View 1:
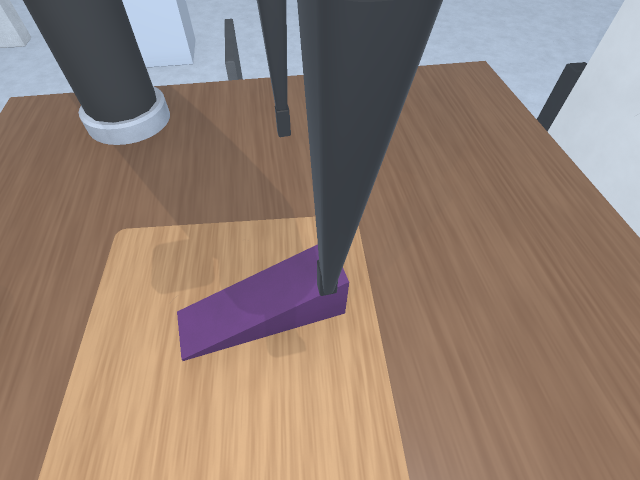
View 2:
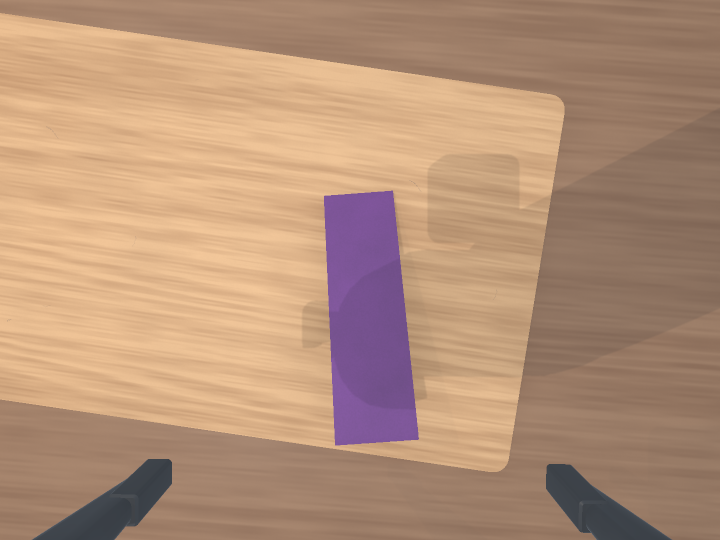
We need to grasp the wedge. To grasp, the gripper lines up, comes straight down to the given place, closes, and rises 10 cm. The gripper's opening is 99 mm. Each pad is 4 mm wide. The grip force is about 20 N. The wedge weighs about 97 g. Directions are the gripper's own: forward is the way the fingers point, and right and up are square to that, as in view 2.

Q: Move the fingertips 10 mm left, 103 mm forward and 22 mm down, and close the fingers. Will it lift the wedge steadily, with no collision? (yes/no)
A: yes

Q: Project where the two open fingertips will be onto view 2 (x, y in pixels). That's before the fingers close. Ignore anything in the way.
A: (246, 409) and (436, 411)

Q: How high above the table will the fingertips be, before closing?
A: 15 mm

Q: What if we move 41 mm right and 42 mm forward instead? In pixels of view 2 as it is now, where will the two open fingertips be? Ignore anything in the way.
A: (335, 413) and (604, 416)

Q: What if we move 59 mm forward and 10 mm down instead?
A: (239, 421) and (480, 424)
